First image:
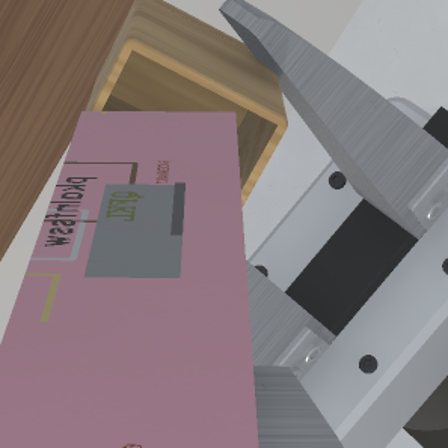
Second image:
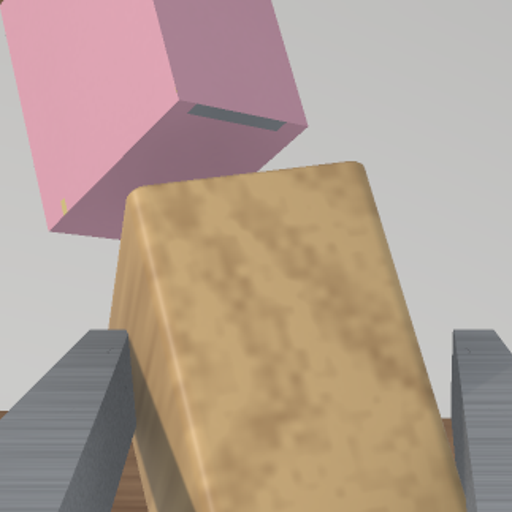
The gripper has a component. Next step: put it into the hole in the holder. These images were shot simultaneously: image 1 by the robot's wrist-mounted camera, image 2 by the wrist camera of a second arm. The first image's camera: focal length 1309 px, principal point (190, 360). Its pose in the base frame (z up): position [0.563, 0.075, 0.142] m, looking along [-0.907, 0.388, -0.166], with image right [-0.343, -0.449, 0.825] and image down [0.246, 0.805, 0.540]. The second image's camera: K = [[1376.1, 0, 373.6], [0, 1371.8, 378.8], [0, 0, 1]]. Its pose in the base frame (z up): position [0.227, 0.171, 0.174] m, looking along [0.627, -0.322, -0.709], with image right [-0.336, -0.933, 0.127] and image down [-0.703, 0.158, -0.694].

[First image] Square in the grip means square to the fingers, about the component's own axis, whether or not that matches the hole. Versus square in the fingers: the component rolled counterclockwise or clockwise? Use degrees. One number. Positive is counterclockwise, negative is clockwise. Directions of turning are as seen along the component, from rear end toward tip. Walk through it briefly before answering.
Across its tip, its midline runs from (83, 157) to (234, 158)
Square in the fingers, that would run from (83, 157) to (234, 158)
So it's rolled about 0°
So: 0

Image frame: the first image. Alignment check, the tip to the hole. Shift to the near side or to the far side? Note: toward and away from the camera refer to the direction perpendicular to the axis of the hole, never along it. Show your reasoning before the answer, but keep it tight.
The first image: tip at (159, 158), hole at (180, 135)
The second image: tip at (175, 180), hole at (226, 253)
Let g be the gap along the axis, d the offset away from the first image's camera, and s the offset to the right in the first image
s ≈ -3.6 mm
In the first image it looks 4.4 mm out along the axis: 0.27 g + 0.96 d + 0.03 s = 4.4
In the second image it looks 9.1 mm out along the axis: 0.9 g + 0.25 d + 0.35 s = 9.1
Solving: g = 11.1 mm, d = 1.6 mm
So: Near side

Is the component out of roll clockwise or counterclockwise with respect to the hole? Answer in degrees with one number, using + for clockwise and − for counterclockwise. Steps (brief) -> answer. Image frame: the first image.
Across its tip, its midline runs from (83, 157) to (234, 158)
Matched to the hole, that would run from (90, 123) to (225, 191)
So it's rolled about 27° counterclockwise
So: -27

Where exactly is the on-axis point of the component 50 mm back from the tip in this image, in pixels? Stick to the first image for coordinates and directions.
(146, 257)

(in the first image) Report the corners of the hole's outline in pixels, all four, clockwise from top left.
(132, 49), (278, 125), (227, 215), (84, 144)

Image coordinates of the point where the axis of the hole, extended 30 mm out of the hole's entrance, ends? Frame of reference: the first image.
(177, 184)

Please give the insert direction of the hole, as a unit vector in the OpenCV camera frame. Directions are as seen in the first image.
[0.01, -0.43, 0.90]

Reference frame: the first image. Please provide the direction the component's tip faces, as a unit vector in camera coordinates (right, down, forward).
[0.01, -0.43, 0.90]

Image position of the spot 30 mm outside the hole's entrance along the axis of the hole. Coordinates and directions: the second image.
(165, 20)

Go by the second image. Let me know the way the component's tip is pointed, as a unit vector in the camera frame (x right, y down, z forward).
[0.26, 0.91, -0.32]

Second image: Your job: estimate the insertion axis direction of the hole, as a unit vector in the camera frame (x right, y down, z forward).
[0.26, 0.91, -0.32]

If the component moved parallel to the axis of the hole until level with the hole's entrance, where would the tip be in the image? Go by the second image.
(198, 268)

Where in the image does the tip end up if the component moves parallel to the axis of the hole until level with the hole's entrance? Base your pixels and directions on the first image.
(161, 141)

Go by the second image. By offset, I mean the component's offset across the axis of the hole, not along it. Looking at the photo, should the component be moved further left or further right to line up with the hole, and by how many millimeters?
Further right, 3.3 mm

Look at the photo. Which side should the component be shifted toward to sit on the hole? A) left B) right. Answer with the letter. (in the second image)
B
